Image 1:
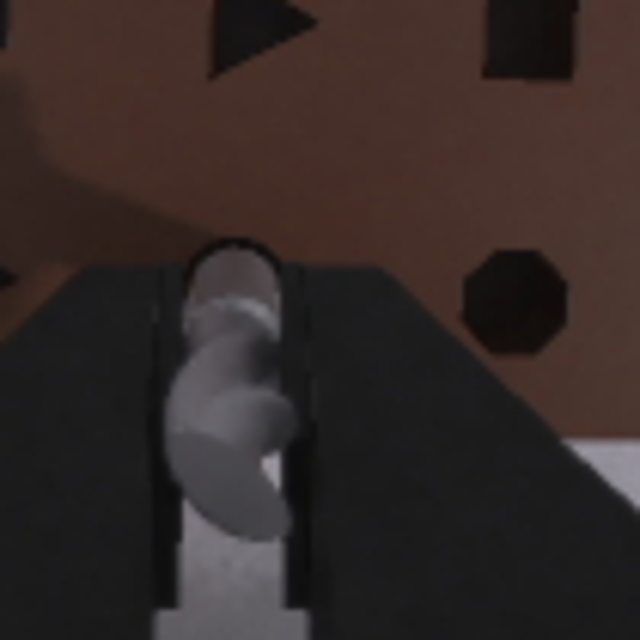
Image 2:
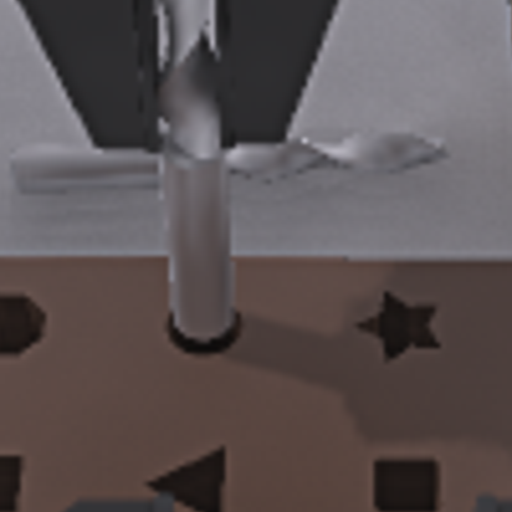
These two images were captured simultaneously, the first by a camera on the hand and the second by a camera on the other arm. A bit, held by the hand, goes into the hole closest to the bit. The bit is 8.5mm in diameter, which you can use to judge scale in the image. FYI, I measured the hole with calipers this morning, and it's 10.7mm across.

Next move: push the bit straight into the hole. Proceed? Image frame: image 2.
Yes. It's lined up and straight, so guide it straight in.

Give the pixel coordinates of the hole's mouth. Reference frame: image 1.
(234, 290)

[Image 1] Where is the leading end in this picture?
(234, 290)

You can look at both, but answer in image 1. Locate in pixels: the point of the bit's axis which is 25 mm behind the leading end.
(233, 329)

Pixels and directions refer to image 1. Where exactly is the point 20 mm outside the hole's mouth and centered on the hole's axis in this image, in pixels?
(235, 321)

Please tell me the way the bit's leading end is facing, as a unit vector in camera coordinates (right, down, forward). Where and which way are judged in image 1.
[0.01, -0.05, 1.00]

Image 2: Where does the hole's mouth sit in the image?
(204, 325)

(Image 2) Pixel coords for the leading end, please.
(204, 319)

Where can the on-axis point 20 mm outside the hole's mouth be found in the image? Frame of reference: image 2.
(197, 231)

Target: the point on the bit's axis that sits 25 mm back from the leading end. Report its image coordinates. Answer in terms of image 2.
(195, 198)

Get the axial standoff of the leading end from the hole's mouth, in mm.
1.7

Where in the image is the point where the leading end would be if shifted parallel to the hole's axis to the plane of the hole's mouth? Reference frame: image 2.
(204, 327)

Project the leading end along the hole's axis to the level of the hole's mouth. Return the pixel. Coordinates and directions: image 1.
(234, 288)
